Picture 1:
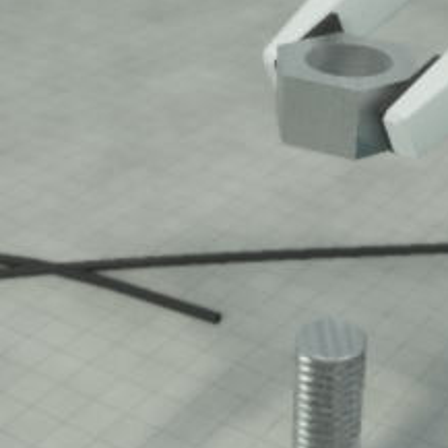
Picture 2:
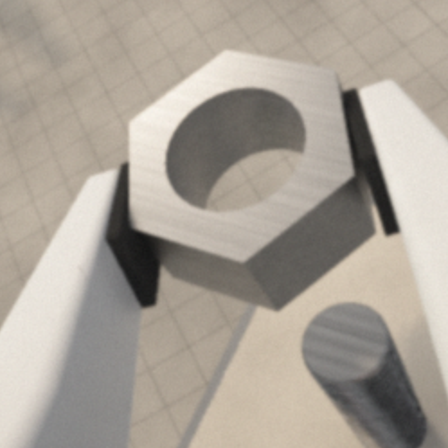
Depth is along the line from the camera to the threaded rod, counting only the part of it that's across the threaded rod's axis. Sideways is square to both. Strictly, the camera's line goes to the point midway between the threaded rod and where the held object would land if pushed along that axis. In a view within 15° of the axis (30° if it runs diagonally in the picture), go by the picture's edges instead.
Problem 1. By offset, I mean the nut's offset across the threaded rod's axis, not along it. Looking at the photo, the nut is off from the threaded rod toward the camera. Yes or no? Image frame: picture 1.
No

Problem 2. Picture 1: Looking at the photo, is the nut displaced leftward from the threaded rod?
No

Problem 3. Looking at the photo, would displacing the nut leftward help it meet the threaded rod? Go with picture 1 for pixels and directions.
Yes
